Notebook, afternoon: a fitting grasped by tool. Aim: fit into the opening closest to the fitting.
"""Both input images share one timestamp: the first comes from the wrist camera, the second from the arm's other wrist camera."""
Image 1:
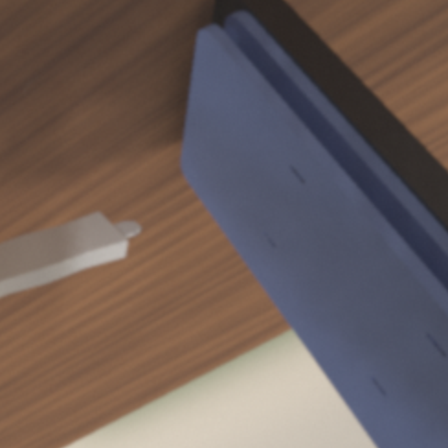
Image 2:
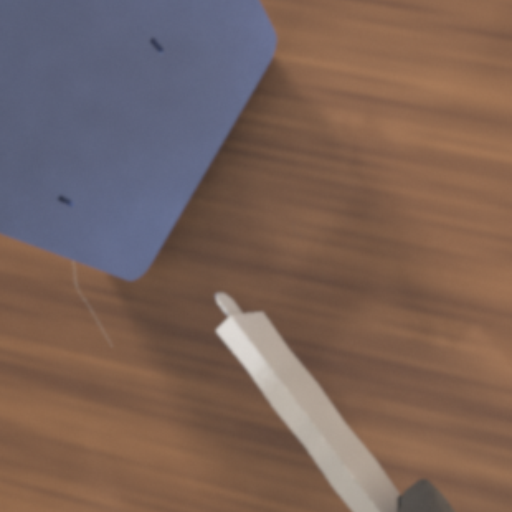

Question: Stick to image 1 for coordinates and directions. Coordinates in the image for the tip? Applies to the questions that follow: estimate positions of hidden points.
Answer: (137, 225)
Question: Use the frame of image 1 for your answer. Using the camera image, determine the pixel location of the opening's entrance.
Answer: (297, 174)
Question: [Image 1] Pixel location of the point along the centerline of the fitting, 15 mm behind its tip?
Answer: (68, 247)
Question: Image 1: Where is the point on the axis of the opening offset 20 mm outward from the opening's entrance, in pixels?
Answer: (196, 221)
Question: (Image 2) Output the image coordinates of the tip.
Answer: (219, 294)
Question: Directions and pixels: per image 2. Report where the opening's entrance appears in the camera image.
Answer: (66, 201)
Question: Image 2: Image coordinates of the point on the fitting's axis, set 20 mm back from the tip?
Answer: (289, 387)
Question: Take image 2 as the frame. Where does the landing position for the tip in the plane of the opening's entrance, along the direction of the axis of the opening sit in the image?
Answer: (80, 209)
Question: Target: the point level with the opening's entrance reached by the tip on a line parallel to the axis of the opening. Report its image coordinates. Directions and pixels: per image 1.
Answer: (283, 156)
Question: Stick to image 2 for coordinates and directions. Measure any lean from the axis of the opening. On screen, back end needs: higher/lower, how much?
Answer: Higher, 20.7°
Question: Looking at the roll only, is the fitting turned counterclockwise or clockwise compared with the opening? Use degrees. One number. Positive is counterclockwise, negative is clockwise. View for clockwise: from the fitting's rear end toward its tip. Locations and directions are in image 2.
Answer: 18.7
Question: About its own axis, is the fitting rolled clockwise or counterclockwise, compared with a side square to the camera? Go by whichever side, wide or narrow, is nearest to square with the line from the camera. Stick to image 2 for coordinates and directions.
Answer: counterclockwise
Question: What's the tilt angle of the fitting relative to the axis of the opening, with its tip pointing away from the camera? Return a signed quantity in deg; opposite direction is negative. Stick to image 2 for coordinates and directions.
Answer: 0.0
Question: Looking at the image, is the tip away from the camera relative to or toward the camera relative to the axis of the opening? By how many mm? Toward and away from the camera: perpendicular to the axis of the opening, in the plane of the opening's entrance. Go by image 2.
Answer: 4.2 mm away
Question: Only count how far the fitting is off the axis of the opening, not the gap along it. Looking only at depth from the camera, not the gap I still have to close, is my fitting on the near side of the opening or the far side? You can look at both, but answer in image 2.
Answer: It's on the far side.
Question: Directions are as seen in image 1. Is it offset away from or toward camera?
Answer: Away
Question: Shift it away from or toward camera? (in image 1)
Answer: Toward
